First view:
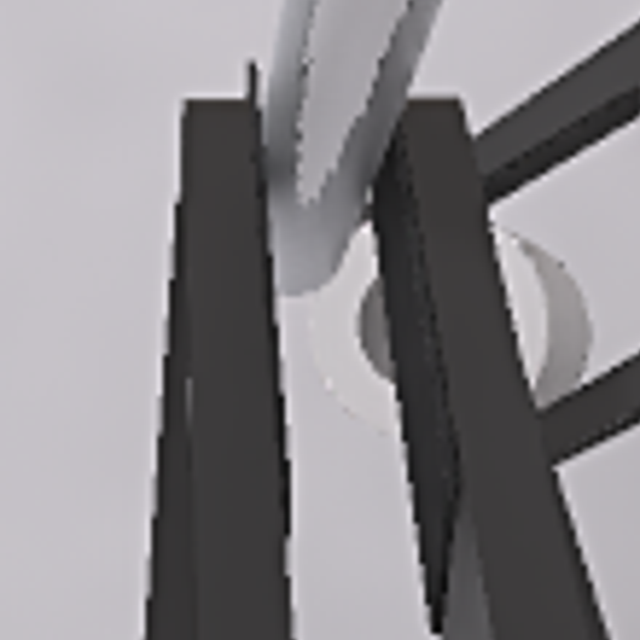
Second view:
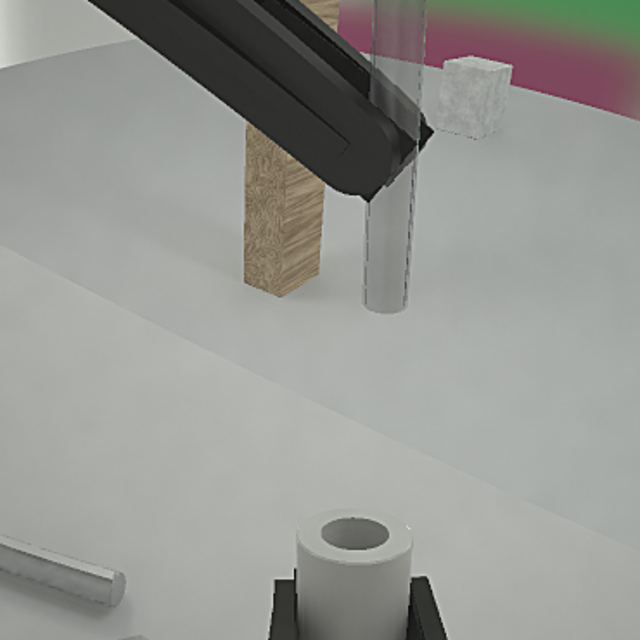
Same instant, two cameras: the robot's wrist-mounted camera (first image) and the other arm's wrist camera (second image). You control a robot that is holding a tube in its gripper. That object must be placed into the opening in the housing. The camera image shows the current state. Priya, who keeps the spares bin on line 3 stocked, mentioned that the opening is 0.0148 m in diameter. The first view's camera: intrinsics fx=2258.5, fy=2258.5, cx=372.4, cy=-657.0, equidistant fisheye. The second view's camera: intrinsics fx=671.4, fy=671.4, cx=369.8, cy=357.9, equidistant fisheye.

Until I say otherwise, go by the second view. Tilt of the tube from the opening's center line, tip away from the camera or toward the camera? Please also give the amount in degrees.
Away, 20°
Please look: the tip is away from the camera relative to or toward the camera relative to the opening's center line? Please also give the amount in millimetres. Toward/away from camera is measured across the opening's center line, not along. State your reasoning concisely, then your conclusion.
Tip at [384, 302], opening at [354, 533]
Gap along the axis ≈ 49.8 mm
Pushed straight in, it lands at [375, 534]
Its miss has a component of 0.3 px toward the camera
Scale that way ≈ 2.21 px/mm
Offset = 0.3 / 2.21 = 0.1 mm
So: Toward, 0.1 mm
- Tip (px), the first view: [291, 245]
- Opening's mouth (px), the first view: [428, 323]
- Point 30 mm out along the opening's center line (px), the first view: [363, 306]
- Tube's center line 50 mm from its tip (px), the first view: [341, 67]
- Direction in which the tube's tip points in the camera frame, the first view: [-0.09, 0.58, 0.81]
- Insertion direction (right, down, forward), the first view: [0.22, 0.46, 0.86]
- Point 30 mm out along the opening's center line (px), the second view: [359, 400]
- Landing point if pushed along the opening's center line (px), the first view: [413, 285]
